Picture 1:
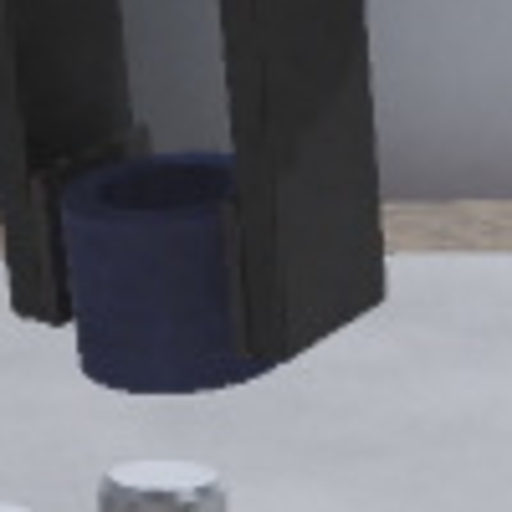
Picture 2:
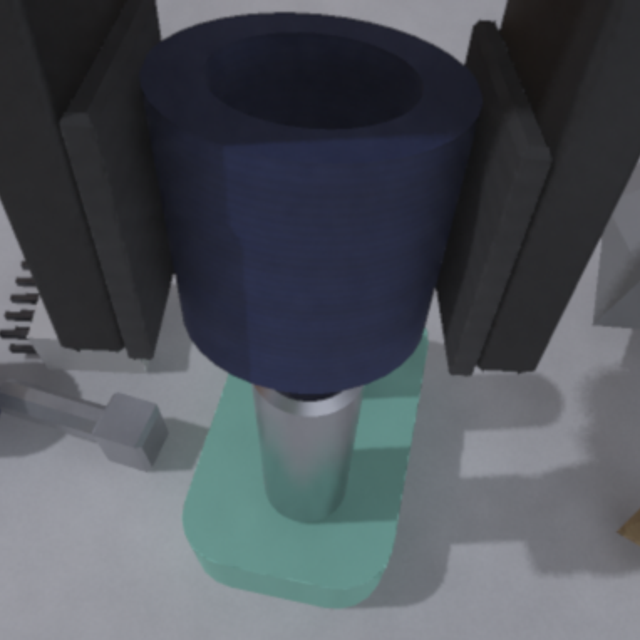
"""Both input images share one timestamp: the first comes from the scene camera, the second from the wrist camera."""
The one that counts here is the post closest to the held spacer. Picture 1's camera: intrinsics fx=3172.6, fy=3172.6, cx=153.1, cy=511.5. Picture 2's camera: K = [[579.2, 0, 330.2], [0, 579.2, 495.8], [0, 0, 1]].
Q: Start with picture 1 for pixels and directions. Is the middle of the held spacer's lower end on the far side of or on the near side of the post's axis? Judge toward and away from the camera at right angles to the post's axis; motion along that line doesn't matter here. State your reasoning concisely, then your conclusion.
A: Picture 1: bottom at (186, 355), post at (162, 475)
Picture 2: bottom at (305, 306), post at (308, 360)
Let g be the gap along the axis, d the offset away from picture 1's camera, and s the offset to the right in picture 1
s ≈ 2.6 mm
In picture 1 it looks 14.0 mm out along the axis: 0.96 g + 0.27 d = 14.0
In picture 2 it looks 5.4 mm out along the axis: 0.6 g - 0.65 d - 0.46 s = 5.4
Solving: g = 13.8 mm, d = 2.6 mm
Answer: far side
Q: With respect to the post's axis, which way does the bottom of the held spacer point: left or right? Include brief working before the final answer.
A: Bottom at (186, 355)
20 mm back along its center line: (169, 192)
If it were straight, that would be at (189, 185)
The difference has a component of 19.6 px left
At about 8.74 px/mm, that's 19.6 / 8.74 = 2.2 mm
Its rear end leans asin(2.2 / 20) = 6° that way, so its bottom points right
Answer: right
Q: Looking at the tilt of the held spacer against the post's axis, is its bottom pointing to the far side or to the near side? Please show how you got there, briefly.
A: If it were straight, the held spacer would be seen about 76° from end-on
It's seen about 69° from end-on
Its rear end leans 76 - 69 = 7° to the near side, so its bottom points to the far side
Answer: far side
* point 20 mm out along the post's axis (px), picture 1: (165, 308)
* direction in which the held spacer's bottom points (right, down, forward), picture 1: [0.10, 0.91, 0.40]
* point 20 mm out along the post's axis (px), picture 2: (312, 231)
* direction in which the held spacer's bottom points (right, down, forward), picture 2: [-0.07, 0.55, 0.83]
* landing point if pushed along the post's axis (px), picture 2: (304, 384)
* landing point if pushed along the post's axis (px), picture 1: (184, 468)
